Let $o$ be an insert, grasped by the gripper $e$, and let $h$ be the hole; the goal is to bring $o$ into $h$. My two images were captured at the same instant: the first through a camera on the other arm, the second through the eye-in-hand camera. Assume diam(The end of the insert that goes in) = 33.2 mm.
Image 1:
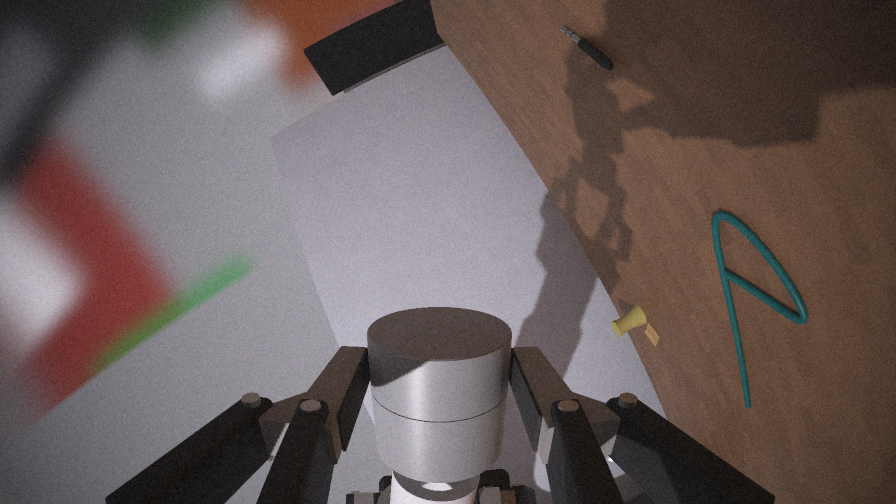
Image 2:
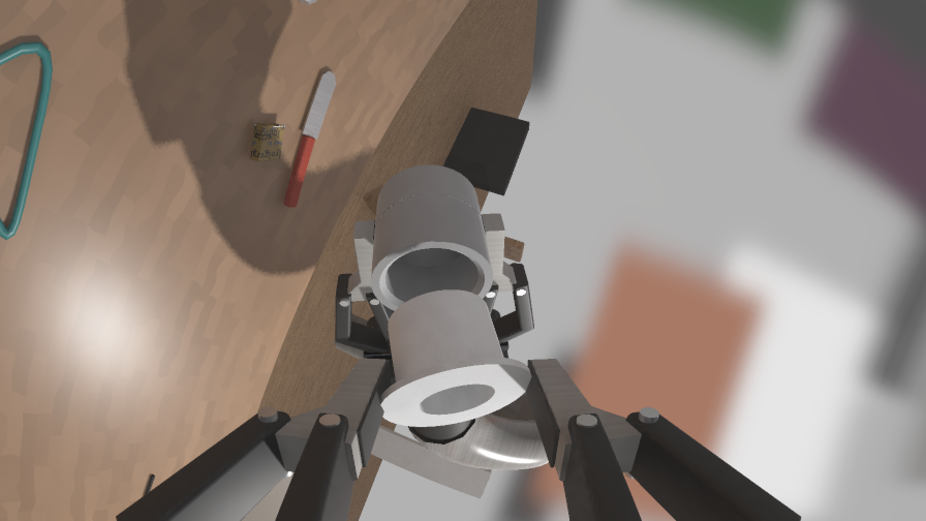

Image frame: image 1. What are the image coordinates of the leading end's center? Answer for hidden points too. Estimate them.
(436, 470)
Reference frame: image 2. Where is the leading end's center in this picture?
(438, 321)
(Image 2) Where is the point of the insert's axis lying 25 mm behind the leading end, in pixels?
(455, 391)
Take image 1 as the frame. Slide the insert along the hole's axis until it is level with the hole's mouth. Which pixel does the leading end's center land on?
(436, 436)
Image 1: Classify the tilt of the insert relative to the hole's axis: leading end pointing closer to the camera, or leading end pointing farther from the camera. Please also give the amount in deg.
Closer, 1°
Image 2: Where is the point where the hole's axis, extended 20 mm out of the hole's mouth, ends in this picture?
(435, 332)
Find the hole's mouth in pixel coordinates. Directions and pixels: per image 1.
(439, 440)
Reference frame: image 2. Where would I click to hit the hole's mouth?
(432, 284)
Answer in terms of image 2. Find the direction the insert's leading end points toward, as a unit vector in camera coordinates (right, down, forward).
[-0.23, -0.73, 0.64]
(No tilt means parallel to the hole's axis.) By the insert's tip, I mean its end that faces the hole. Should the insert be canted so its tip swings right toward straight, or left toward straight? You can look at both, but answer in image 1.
Left
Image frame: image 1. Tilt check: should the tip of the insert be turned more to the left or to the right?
left
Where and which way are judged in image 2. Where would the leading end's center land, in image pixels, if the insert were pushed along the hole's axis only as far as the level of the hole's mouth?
(435, 280)
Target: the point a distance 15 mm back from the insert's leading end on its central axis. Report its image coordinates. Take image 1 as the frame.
(432, 495)
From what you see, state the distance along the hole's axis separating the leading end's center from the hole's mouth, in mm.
17.1 mm
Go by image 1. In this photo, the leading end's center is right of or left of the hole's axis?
Left
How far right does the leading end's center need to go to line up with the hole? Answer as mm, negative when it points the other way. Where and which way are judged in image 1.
1.1
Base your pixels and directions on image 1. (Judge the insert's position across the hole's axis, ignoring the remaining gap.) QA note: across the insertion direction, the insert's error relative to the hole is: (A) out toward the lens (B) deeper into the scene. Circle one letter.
B
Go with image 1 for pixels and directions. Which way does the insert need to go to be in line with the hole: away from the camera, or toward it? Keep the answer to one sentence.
It needs to go toward the camera.
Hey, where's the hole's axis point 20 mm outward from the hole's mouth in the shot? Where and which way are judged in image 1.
(439, 479)
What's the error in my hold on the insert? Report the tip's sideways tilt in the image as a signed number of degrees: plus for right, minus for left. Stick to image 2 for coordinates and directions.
-7°
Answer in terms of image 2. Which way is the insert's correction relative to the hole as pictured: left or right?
Left
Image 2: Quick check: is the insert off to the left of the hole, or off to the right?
It's off to the right.
